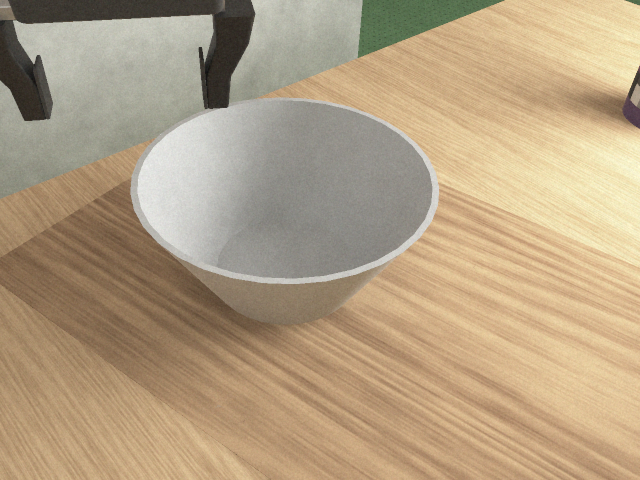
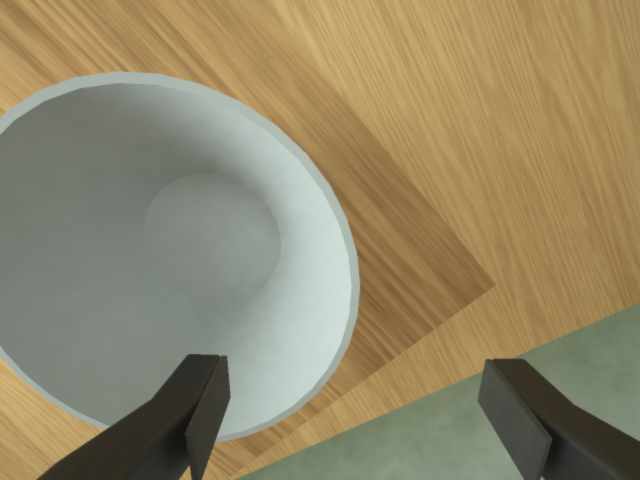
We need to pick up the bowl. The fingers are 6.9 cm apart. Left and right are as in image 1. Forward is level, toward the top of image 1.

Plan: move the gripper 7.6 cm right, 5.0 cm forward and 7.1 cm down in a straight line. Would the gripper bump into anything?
Yes
